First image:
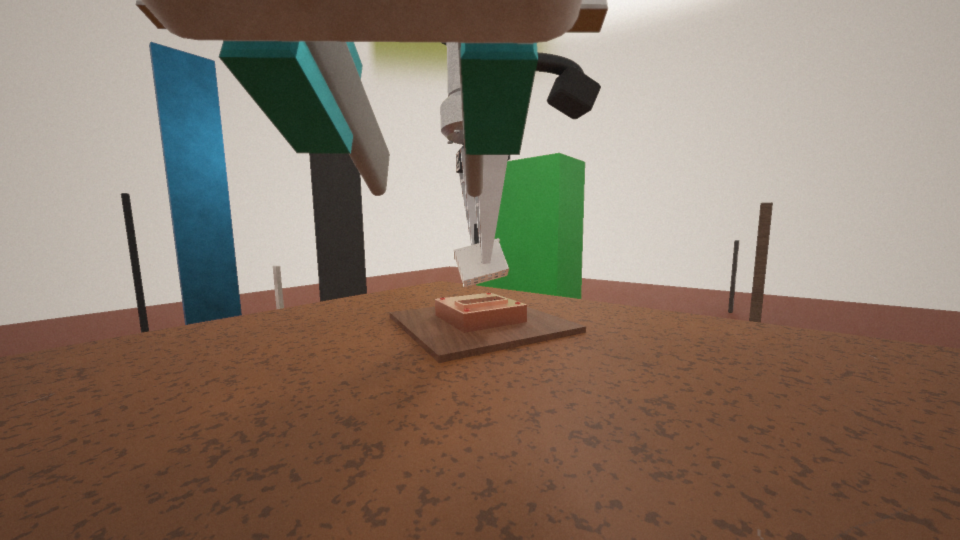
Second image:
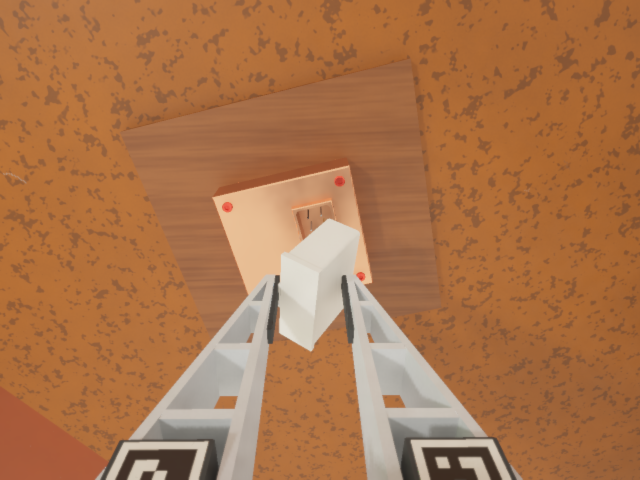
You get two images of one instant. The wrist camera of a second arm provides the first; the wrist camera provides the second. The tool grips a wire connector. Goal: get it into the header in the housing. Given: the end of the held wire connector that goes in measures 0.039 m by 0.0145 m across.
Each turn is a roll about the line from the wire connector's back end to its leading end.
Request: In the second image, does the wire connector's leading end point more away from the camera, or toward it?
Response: away

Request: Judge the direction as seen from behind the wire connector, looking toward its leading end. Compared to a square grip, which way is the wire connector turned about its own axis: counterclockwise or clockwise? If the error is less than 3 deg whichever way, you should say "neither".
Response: clockwise
